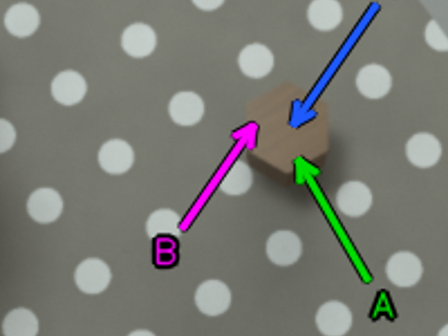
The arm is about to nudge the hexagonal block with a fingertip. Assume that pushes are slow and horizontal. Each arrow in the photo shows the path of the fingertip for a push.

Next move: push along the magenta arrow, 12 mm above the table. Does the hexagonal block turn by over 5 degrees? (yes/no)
yes
